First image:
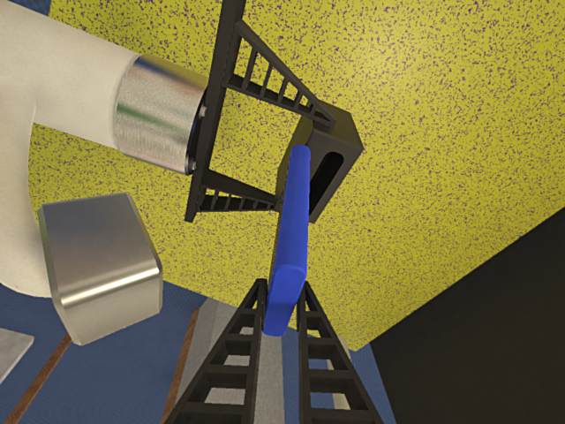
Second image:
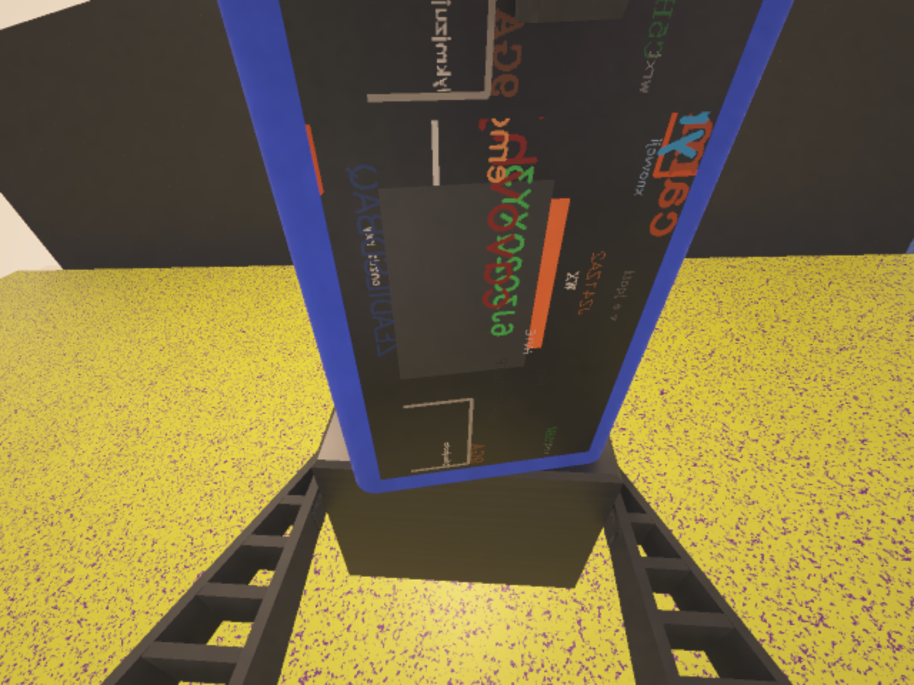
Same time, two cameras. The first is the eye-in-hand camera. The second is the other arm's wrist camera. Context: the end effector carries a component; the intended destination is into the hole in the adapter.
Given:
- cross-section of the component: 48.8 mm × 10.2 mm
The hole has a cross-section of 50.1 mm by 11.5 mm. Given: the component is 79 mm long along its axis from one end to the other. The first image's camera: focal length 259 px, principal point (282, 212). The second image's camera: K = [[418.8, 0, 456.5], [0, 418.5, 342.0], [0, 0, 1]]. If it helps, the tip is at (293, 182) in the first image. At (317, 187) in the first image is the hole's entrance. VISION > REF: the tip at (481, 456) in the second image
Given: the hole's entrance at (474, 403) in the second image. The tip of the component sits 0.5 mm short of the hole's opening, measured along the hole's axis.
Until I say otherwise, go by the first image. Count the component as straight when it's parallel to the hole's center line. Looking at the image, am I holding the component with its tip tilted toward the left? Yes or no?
No
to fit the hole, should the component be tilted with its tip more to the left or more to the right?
left
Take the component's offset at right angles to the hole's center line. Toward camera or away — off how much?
5.0 mm toward the camera.
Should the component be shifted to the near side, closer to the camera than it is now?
No
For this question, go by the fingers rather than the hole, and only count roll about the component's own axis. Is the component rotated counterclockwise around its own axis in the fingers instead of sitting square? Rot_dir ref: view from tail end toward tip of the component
No
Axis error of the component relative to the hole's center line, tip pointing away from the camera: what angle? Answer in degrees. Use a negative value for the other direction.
1
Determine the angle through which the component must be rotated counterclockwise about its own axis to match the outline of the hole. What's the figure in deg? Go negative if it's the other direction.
-12
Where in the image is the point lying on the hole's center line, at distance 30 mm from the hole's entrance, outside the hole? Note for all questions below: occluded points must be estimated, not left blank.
(320, 222)
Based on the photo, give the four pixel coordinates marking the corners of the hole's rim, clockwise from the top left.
(328, 149), (347, 156), (308, 218), (292, 213)
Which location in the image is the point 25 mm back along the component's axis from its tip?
(290, 209)
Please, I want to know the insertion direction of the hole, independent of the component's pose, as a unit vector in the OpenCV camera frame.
[0.05, -0.67, 0.74]
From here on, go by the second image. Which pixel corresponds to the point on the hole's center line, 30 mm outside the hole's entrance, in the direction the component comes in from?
(480, 290)
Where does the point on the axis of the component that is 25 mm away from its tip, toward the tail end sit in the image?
(488, 368)
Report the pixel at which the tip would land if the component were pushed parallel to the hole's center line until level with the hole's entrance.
(480, 458)
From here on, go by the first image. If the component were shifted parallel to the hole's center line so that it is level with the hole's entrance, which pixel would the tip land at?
(293, 181)
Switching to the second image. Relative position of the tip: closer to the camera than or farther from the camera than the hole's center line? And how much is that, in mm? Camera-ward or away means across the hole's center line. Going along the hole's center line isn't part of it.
14.4 mm closer
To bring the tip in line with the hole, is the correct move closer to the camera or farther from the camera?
Farther
